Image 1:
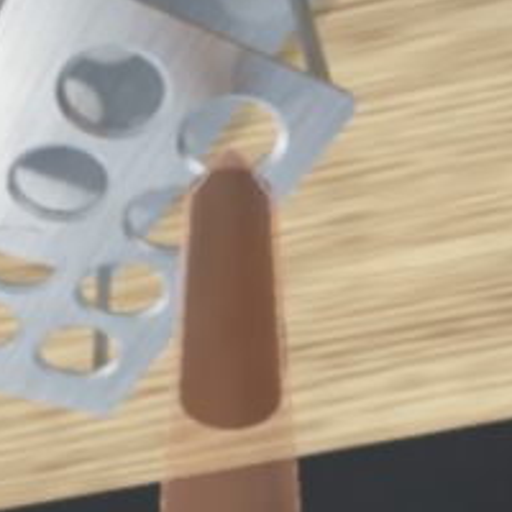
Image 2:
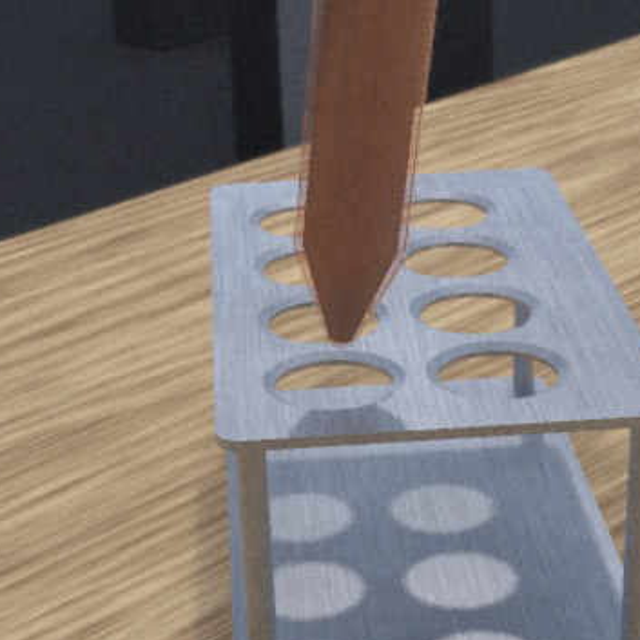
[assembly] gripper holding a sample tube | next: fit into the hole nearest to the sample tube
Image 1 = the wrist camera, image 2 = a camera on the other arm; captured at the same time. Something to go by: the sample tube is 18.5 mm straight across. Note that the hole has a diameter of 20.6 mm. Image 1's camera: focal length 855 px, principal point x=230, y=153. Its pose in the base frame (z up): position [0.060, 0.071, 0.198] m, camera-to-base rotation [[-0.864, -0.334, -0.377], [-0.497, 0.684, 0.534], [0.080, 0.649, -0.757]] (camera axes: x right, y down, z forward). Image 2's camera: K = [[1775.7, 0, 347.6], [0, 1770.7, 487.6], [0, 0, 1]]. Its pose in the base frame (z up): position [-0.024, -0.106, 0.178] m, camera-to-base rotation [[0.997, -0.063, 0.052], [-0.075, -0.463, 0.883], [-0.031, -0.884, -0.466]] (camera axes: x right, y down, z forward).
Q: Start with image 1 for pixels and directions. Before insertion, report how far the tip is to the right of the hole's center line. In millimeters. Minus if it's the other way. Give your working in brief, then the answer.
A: Tip at x=230, y=157, hole at x=232, y=139
Gap along the axis ≈ 6.8 mm
Pushed straight in, it lands at x=227, y=136
Its miss has a component of 3.9 px left
Scale that way ≈ 4.56 px/mm
Offset = 3.9 / 4.56 = 0.9 mm
=> -0.9
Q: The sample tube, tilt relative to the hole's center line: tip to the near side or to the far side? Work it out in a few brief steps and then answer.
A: If it were straight, the sample tube would be seen about 41° from end-on
It's seen about 35° from end-on
Its tail end leans 41 - 35 = 6° to the near side, so its tip points to the far side
=> Far side
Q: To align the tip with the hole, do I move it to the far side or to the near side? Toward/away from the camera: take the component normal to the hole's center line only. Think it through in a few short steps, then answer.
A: Image 1: tip at x=230, y=157, hole at x=232, y=139
Image 2: tip at x=340, y=342, hole at x=334, y=379
Let g be the gap along the axis, d the offset away from image 1's camera, and s the offset to the right in image 1
s ≈ -0.9 mm
In image 1 it looks 3.6 mm out along the axis: 0.64 g + 0.77 d = 3.6
In image 2 it looks 6.1 mm out along the axis: 0.91 g + 0.32 d - 0.26 s = 6.1
Solving: g = 6.8 mm, d = -1.0 mm
=> Far side
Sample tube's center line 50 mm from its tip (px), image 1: x=230, y=329
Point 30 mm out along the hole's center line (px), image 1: x=244, y=238
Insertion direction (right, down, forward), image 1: [-0.08, -0.65, 0.76]
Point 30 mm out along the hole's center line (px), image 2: x=327, y=210
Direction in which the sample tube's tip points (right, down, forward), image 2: [-0.09, 0.86, 0.50]
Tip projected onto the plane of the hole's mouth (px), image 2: x=341, y=379
